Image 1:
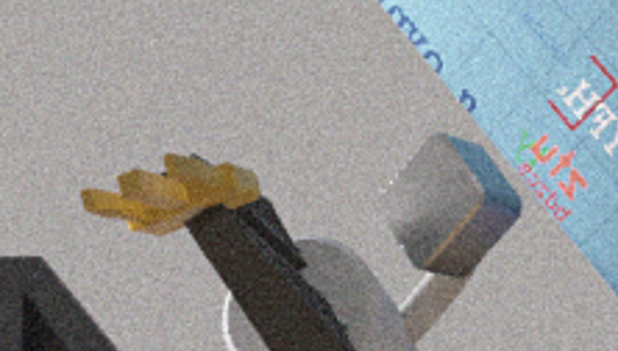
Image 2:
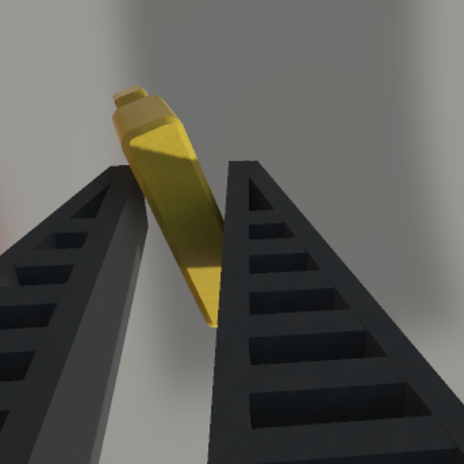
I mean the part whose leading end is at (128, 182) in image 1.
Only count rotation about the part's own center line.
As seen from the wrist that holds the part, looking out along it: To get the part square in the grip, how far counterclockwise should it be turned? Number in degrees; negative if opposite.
-18
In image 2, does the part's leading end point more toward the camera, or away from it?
Away
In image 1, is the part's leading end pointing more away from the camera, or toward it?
Toward
